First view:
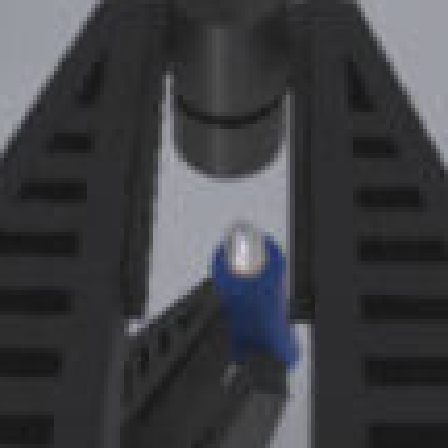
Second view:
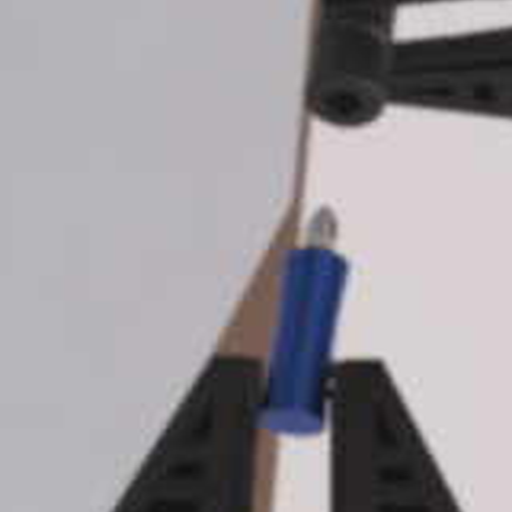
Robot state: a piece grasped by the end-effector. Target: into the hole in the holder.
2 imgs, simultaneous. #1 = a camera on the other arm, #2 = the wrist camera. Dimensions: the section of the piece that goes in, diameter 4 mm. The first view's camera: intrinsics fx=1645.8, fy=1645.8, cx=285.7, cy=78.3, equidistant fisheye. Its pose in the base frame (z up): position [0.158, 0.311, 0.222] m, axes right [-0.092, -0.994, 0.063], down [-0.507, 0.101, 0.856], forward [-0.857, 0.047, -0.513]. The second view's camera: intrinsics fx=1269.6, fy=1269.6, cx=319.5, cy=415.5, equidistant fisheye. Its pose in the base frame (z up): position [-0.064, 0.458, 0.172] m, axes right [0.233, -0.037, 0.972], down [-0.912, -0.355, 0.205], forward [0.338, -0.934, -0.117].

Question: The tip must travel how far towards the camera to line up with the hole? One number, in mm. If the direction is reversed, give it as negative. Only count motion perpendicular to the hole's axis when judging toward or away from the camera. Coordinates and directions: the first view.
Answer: +0.3
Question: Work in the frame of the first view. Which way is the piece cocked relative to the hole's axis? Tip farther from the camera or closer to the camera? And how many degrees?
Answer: 1° closer
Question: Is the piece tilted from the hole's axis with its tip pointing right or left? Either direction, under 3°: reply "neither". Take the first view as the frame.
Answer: Left
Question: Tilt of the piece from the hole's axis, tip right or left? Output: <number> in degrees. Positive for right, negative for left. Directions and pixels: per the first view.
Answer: -6
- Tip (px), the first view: (240, 227)
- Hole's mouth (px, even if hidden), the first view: (228, 135)
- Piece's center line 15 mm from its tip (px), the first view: (254, 298)
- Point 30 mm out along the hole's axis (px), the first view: (230, 296)
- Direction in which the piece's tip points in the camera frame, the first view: [-0.08, -0.59, -0.80]
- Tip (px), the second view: (325, 209)
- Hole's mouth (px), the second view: (343, 103)
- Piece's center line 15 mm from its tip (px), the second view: (307, 320)
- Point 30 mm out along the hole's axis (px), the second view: (312, 298)
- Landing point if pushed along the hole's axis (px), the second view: (341, 108)
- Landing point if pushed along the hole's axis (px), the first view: (240, 132)
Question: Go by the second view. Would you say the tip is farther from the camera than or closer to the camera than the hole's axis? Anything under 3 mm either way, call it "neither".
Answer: neither
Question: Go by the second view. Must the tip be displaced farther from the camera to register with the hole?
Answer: No
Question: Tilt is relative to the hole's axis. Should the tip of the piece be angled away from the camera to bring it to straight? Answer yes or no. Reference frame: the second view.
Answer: yes
